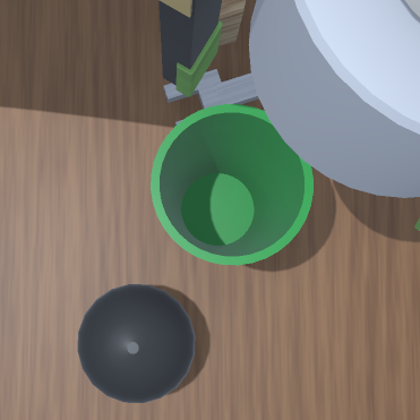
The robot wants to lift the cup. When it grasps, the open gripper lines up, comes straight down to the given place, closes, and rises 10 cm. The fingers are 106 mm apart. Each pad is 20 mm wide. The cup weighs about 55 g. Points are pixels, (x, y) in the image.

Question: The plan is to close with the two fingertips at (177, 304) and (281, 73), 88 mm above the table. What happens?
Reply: It's held firmly, and lifts cleanly.
